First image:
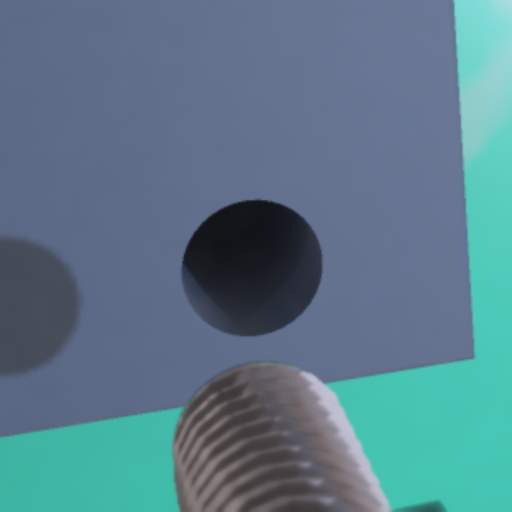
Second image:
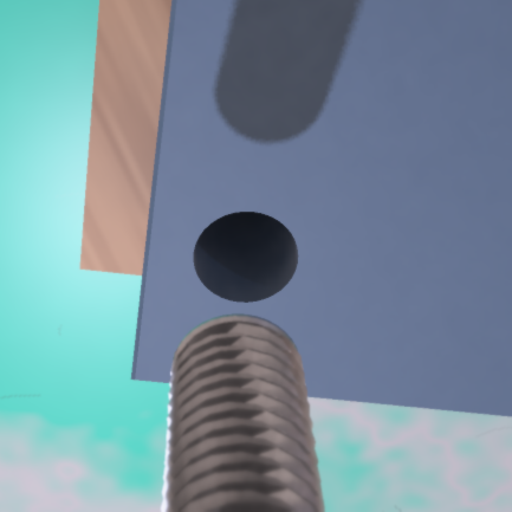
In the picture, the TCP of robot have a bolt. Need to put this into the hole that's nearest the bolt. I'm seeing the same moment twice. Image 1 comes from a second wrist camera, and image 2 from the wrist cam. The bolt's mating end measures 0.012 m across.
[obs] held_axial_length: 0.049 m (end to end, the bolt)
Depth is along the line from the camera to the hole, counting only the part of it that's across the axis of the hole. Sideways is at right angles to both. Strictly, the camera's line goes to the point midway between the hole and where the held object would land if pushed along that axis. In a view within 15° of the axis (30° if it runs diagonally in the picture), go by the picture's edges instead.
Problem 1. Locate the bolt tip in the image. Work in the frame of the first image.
(258, 440)

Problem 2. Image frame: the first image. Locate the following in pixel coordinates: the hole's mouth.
(252, 268)

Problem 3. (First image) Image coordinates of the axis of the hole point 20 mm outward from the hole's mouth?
(295, 359)

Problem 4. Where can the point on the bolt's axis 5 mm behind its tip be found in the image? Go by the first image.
(270, 476)

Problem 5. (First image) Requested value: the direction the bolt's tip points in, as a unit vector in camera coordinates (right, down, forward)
[-0.20, -0.18, 0.96]

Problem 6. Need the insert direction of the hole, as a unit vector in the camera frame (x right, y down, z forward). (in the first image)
[-0.21, -0.18, 0.96]

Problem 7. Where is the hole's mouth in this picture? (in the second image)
(245, 258)

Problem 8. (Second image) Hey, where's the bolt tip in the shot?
(236, 365)

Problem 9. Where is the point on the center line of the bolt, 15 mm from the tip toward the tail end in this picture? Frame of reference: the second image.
(242, 484)

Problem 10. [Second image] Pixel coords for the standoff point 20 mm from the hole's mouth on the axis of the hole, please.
(253, 360)

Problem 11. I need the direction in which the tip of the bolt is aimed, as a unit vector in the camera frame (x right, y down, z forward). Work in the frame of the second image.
[-0.01, -0.43, 0.90]

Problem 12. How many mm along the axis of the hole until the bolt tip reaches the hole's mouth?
27 mm

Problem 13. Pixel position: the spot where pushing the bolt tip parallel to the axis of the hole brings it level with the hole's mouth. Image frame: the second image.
(230, 226)

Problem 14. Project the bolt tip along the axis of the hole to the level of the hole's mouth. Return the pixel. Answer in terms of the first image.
(210, 301)

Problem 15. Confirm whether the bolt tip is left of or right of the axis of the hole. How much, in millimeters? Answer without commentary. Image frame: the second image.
left, 2 mm

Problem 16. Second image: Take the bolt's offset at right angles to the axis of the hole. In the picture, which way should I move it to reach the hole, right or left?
right

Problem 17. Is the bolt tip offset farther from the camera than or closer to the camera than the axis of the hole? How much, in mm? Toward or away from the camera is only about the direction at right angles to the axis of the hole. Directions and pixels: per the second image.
closer, 4 mm

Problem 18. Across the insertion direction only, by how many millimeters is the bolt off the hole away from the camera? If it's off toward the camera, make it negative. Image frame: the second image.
-4 mm
